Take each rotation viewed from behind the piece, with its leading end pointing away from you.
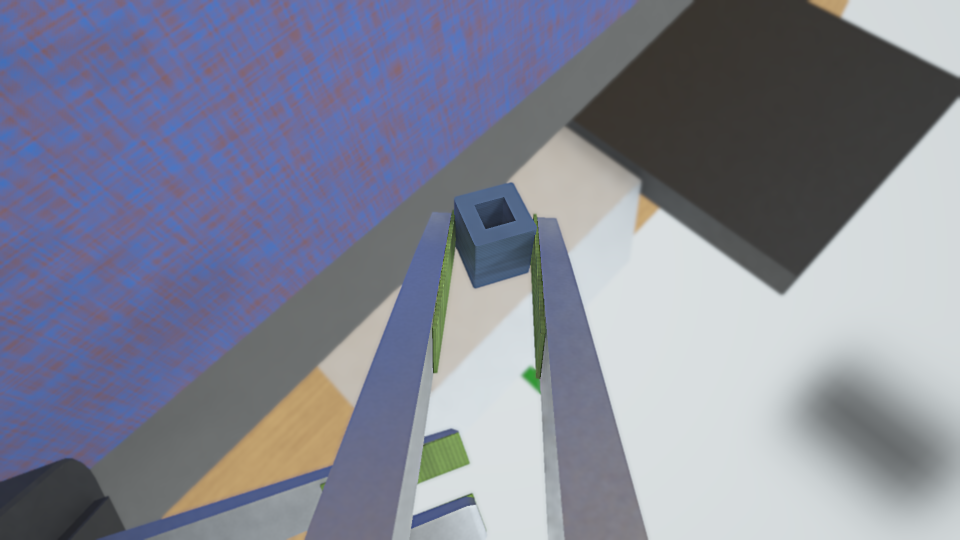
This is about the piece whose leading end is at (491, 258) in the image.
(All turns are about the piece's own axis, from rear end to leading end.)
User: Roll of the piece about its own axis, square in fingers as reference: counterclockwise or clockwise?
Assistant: Counterclockwise
